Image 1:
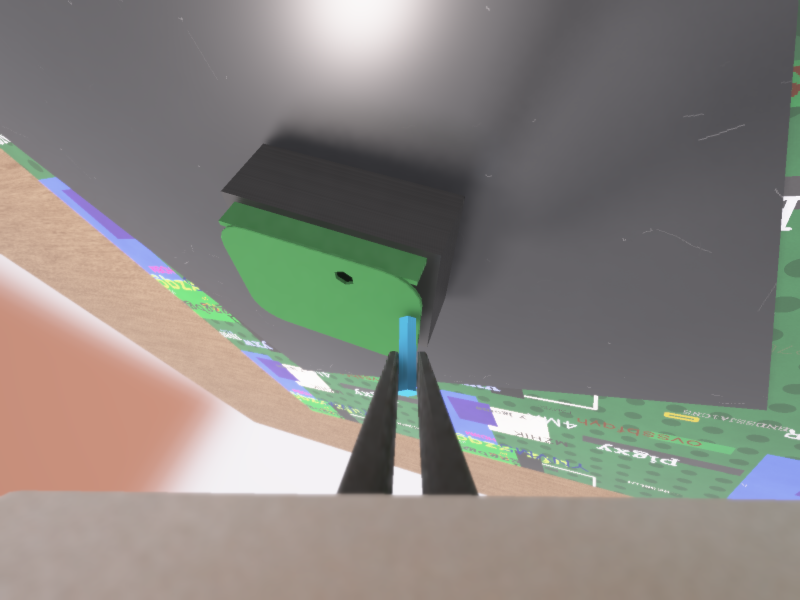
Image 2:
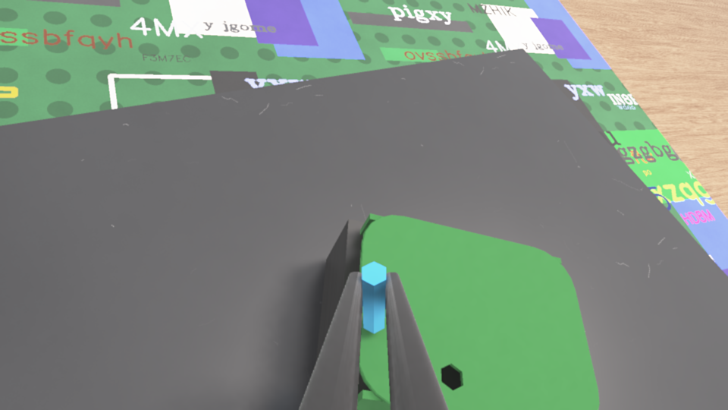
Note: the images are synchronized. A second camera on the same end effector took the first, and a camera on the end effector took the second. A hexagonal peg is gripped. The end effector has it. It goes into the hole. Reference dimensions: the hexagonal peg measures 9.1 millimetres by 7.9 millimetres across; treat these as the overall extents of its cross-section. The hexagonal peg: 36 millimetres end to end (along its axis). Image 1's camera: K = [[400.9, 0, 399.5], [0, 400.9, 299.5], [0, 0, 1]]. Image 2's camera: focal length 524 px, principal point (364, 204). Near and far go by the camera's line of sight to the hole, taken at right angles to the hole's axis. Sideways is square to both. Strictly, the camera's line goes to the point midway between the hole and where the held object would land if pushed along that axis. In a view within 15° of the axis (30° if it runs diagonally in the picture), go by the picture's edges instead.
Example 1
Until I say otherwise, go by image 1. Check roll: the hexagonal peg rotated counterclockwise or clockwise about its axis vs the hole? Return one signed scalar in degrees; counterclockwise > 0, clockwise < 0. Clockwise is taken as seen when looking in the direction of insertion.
1

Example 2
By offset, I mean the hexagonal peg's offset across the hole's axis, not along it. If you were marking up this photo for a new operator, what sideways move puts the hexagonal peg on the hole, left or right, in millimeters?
Left, 36 mm

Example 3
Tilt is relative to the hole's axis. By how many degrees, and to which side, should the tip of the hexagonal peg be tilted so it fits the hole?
19° to the right

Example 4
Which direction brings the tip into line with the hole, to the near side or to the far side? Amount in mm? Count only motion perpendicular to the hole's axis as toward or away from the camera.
near side, 6 mm

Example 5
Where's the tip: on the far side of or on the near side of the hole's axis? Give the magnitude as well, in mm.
far side, 6 mm
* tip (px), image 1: (407, 320)
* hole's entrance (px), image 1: (344, 278)
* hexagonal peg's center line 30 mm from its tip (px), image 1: (407, 379)
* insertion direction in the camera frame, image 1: [0.35, -0.79, 0.51]
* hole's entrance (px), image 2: (452, 376)
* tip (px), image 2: (373, 322)
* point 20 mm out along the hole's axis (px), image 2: (477, 359)
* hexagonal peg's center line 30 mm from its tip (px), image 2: (374, 283)
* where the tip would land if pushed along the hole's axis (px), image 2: (371, 325)
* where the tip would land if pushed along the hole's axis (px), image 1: (409, 315)

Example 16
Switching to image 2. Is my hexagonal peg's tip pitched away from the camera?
Yes.

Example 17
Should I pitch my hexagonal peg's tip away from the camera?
No.
